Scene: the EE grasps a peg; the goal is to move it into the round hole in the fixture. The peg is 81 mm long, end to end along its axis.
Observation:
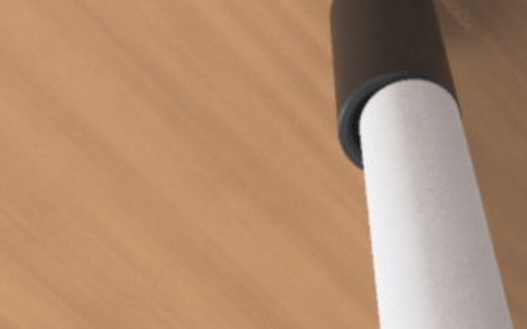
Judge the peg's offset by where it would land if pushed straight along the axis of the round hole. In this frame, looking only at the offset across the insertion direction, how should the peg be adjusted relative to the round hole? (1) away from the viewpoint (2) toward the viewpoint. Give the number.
1
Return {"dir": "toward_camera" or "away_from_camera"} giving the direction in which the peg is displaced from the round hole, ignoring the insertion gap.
{"dir": "toward_camera"}
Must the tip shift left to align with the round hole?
yes
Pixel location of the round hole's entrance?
[399, 128]
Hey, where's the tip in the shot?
[409, 124]
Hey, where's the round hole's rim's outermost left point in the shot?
[352, 137]
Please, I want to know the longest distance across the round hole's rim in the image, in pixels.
97
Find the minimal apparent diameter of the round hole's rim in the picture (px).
82
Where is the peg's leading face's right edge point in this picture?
[459, 114]
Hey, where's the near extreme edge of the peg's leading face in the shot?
[402, 81]
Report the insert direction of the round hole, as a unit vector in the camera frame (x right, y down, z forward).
[0.08, -0.62, 0.78]
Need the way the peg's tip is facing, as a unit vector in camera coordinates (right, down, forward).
[0.08, -0.62, 0.78]
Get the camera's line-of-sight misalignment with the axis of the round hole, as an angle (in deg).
30
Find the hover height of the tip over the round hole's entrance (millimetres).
6.7
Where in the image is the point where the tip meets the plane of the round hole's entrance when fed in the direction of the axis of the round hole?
[405, 102]
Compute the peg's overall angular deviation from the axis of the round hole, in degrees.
0
